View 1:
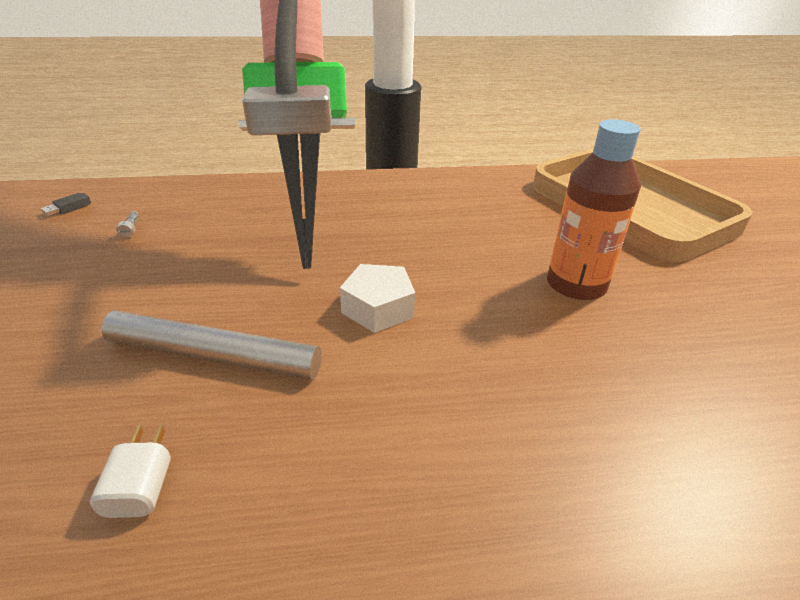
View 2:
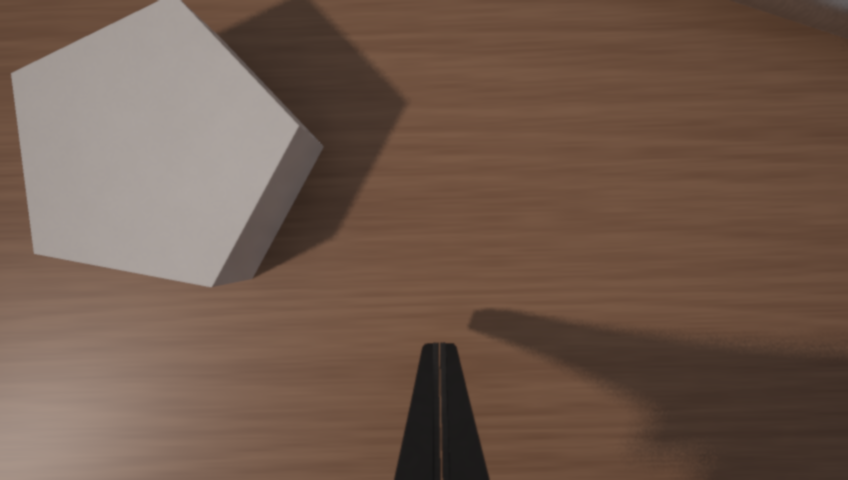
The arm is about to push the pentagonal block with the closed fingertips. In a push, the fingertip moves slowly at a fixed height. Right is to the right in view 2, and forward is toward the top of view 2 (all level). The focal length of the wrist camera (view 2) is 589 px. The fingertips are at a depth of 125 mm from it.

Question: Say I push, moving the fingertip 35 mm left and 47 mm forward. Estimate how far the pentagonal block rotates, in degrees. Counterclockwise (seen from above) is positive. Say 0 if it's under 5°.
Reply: 16

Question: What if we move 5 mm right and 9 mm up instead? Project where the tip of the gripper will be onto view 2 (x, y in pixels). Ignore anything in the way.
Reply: (466, 357)
